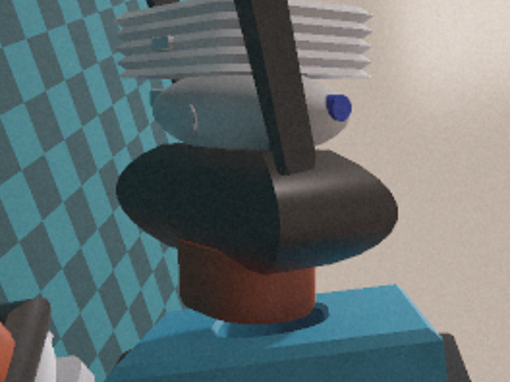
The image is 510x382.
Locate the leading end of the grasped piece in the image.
[246, 305]
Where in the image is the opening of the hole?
[271, 318]
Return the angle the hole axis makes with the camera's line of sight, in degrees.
79.1°
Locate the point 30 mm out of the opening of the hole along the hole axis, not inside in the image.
[250, 165]
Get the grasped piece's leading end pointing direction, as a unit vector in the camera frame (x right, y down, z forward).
[-0.01, 0.96, 0.26]
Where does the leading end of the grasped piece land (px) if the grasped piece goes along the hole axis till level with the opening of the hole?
[249, 325]
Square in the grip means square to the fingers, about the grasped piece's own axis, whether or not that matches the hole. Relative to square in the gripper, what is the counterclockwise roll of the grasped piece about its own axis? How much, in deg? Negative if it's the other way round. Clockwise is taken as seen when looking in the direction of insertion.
16.7
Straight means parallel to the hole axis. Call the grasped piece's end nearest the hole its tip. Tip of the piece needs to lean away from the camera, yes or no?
No
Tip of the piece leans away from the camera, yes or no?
Yes
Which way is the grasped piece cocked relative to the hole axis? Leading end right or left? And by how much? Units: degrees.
left, 6.2°
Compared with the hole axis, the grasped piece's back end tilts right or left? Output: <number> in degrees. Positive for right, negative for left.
6.2
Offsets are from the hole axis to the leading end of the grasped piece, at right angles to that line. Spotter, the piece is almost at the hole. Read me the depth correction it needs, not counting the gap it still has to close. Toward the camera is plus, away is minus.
-4 mm
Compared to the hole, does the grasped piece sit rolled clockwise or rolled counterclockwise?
counterclockwise
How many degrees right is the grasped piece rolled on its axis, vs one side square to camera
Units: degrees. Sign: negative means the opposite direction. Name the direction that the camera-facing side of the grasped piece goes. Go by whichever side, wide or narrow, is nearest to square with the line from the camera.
32.0
